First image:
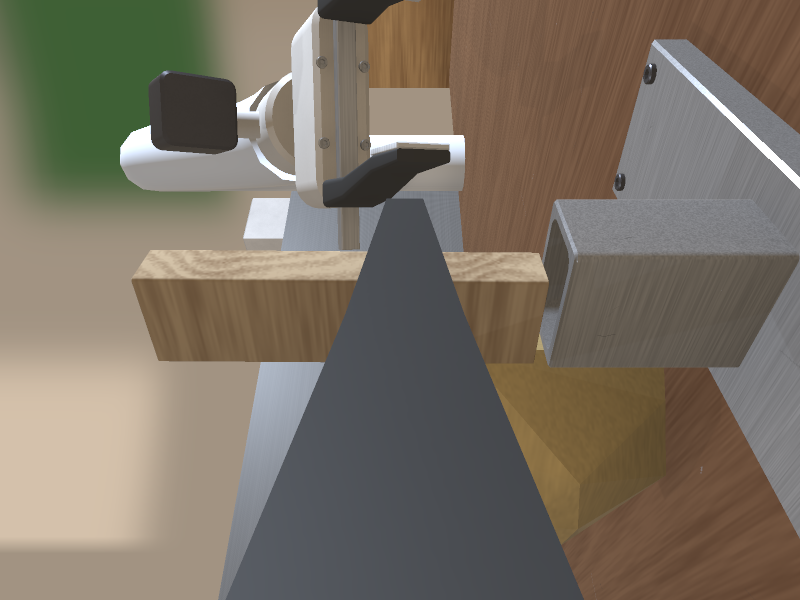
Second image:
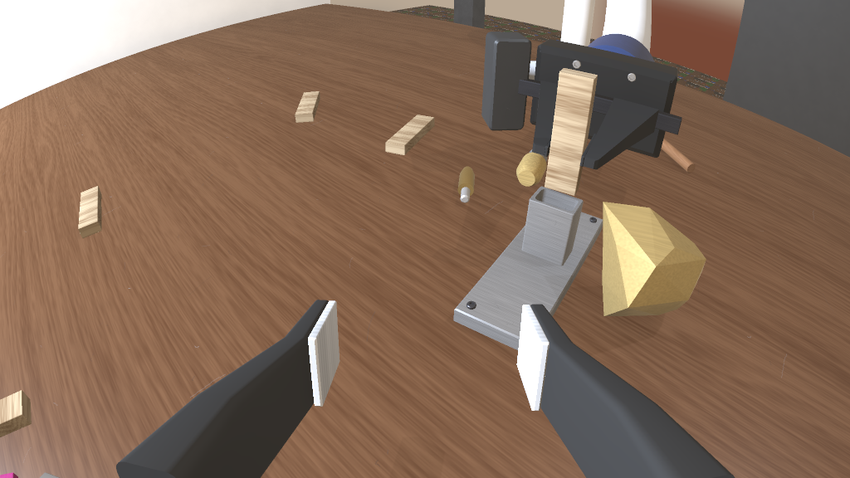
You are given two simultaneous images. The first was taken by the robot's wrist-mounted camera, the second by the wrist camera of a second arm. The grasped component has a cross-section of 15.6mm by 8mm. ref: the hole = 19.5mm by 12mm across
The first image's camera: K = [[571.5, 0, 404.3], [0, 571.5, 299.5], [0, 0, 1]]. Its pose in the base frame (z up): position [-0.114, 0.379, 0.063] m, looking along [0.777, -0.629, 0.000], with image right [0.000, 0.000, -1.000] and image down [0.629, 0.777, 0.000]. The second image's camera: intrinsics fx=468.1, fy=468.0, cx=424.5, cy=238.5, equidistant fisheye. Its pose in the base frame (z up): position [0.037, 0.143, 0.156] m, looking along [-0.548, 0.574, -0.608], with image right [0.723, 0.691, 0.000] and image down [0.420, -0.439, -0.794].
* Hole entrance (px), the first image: (551,285)
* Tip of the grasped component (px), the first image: (536,309)
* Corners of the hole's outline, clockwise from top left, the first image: (554,212), (570,258), (548,354), (535,306)
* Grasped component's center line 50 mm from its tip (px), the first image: (205,306)
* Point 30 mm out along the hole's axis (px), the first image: (363,285)
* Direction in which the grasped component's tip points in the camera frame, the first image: [1.00, 0.01, 0.01]
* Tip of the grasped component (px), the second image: (561,187)
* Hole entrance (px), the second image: (556,199)
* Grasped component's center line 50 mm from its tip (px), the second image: (576,89)
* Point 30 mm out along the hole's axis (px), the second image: (566,143)
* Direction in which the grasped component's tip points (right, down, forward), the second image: [0.01, 0.80, 0.60]
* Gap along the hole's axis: 3 mm
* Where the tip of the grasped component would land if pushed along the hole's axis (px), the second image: (560,194)
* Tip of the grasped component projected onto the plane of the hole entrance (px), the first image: (559,309)

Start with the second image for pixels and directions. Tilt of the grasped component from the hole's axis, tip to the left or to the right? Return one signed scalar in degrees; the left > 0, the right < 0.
-1

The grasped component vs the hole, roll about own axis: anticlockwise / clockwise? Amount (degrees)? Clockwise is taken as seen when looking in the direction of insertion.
Anticlockwise, 4 deg

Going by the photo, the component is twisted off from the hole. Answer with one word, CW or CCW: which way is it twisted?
CCW

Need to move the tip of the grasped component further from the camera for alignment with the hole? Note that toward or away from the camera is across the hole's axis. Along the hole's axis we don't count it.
No

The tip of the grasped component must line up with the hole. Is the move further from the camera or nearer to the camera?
Nearer

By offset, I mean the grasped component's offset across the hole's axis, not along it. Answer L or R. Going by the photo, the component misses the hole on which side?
R

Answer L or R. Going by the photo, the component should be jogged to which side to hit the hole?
L
